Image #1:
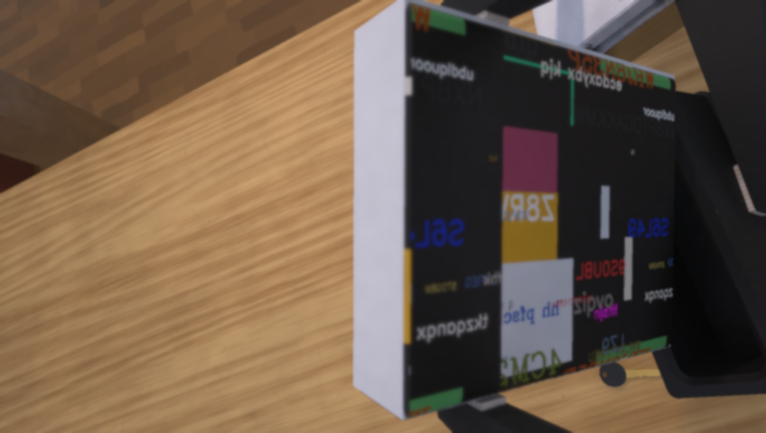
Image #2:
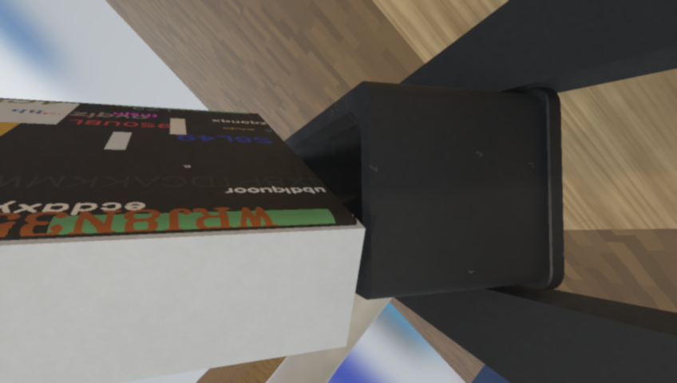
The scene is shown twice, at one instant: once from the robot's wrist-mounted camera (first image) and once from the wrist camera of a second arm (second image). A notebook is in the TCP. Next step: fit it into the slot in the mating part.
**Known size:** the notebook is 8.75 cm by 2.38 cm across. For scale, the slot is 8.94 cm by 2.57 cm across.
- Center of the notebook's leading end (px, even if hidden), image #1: (638, 213)
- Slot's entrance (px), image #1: (662, 241)
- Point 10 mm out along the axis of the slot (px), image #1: (646, 244)
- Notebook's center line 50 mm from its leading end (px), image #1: (537, 212)
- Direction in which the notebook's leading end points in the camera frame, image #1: [0.86, -0.01, 0.52]
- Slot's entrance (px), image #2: (300, 194)
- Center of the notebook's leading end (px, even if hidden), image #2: (288, 191)
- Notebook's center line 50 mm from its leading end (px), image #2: (51, 194)
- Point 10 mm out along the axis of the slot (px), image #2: (265, 195)
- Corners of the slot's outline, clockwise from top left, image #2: (274, 163), (356, 118), (359, 263), (275, 229)
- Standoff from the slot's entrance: 5.8 mm
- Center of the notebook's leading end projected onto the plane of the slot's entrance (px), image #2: (310, 191)
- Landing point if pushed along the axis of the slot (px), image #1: (647, 212)
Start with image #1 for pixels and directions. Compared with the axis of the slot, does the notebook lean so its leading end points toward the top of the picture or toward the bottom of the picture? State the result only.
Down
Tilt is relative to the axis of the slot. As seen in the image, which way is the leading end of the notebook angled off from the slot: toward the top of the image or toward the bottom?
bottom
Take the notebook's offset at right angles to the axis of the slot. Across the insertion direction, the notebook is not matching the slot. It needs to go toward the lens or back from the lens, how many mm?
Toward the lens, 3.1 mm.
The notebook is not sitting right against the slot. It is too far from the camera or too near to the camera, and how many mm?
Too far from the camera, by 3.1 mm.
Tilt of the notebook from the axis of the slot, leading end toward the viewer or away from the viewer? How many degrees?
Toward, 1°
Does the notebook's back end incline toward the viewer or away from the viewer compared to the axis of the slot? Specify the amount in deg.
Away, 1°
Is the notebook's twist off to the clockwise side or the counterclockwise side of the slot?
clockwise
